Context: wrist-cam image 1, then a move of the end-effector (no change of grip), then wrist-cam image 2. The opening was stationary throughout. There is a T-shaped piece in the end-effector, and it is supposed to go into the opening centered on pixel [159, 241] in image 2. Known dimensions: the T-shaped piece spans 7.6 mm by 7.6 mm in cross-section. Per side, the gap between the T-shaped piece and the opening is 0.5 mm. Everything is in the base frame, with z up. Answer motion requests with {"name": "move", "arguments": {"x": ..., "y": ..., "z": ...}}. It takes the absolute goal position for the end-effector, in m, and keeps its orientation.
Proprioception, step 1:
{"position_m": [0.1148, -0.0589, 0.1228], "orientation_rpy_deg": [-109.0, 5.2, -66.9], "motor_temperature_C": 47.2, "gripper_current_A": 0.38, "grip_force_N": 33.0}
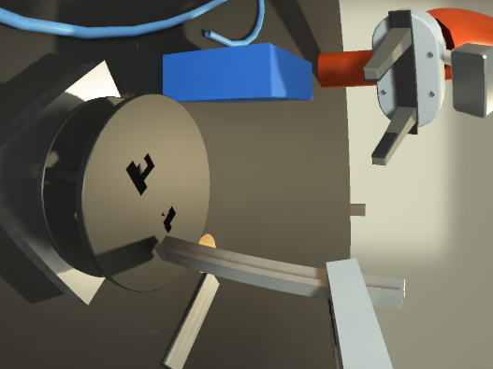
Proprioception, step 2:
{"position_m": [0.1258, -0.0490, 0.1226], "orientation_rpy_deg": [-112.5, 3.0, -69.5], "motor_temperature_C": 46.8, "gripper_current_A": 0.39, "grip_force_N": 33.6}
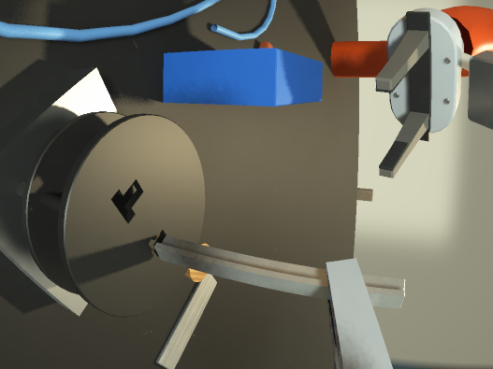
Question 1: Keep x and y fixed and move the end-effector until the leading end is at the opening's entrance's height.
{"name": "move", "arguments": {"x": 0.1258, "y": -0.0490, "z": 0.1204}}
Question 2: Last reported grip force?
33.6 N
